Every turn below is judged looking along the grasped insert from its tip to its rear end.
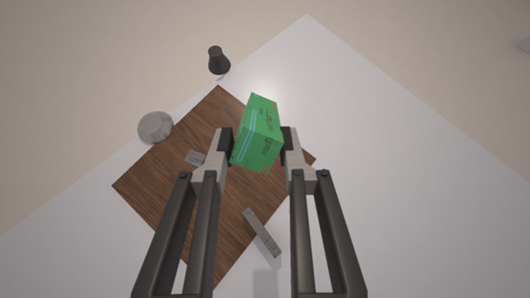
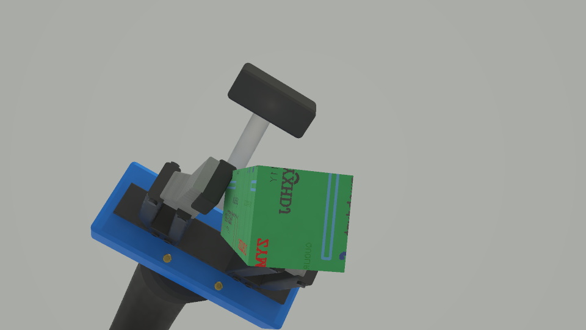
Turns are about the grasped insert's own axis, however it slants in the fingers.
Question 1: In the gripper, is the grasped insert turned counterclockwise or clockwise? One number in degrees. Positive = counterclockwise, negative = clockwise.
24
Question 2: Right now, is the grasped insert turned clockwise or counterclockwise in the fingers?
Counterclockwise
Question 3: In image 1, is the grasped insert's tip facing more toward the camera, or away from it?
Away
